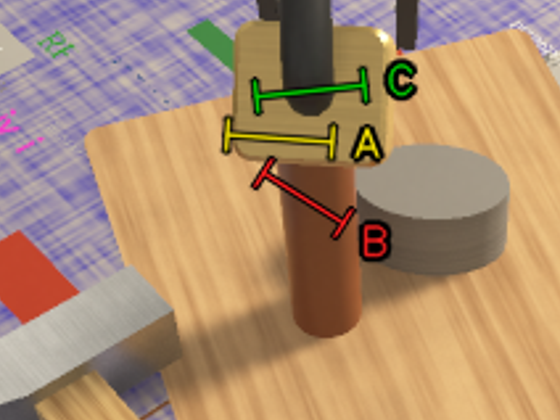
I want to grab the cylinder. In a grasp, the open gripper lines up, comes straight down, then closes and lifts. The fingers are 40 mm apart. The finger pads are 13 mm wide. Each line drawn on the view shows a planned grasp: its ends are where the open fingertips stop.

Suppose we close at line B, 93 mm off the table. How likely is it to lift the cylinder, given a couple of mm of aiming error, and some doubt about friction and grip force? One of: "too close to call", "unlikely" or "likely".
unlikely
